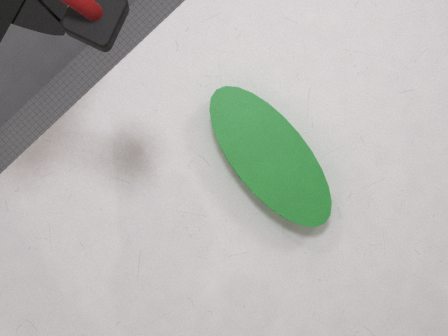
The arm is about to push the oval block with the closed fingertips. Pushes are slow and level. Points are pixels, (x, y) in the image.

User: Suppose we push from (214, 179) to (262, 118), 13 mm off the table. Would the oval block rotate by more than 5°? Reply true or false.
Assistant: true
